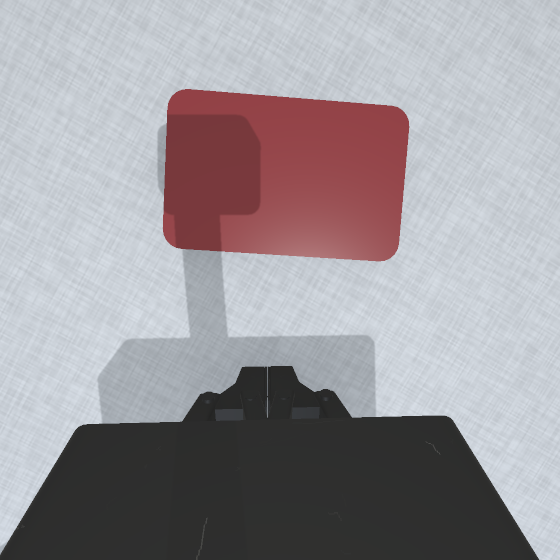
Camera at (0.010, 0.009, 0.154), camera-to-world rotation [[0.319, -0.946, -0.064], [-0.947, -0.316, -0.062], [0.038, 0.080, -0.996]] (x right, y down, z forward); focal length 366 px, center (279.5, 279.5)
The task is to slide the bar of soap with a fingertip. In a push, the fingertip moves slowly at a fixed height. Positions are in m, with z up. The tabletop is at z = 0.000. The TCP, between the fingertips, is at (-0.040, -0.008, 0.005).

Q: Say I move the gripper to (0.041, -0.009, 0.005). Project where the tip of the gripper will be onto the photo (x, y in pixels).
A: (333, 191)

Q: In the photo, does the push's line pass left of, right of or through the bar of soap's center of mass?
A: Right of it

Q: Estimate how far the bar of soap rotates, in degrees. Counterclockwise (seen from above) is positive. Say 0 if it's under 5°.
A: 21

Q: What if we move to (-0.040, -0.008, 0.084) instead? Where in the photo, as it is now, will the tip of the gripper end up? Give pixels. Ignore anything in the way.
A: (268, 512)
